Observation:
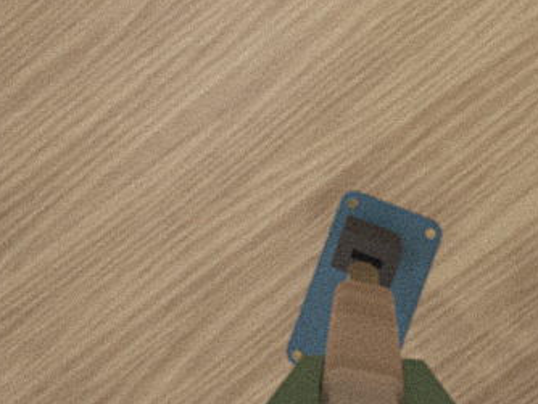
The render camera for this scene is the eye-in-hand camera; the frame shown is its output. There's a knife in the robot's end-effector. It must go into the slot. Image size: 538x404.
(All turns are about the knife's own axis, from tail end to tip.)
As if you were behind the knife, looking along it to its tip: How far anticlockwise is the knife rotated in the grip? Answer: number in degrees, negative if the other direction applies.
-9.4
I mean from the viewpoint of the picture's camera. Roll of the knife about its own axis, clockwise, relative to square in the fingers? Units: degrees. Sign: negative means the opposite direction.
9.4
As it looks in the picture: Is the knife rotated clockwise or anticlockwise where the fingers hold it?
clockwise
